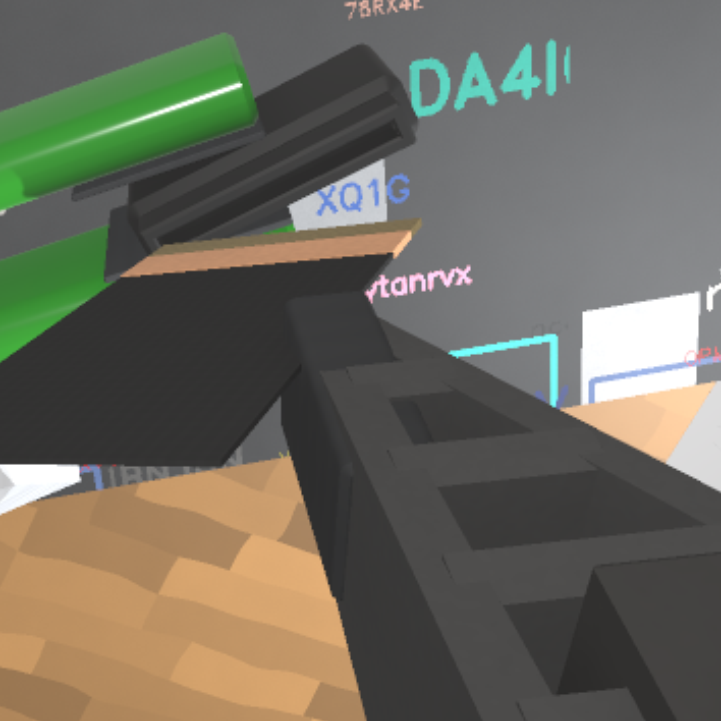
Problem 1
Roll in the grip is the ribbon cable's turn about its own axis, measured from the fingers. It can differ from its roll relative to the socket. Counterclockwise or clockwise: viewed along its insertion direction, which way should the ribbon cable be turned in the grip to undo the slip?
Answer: It should be turned clockwise in the grip.
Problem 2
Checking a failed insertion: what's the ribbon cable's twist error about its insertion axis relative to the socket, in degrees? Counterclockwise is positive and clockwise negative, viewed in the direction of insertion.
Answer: -13°
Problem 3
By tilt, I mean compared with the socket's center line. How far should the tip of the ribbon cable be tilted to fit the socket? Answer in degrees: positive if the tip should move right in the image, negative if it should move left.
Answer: -24°
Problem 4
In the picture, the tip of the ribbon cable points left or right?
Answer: right
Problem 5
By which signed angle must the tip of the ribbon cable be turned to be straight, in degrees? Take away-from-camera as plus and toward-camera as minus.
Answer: -11°
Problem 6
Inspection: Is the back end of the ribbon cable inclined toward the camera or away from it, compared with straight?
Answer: The back end is inclined 11° toward the camera.
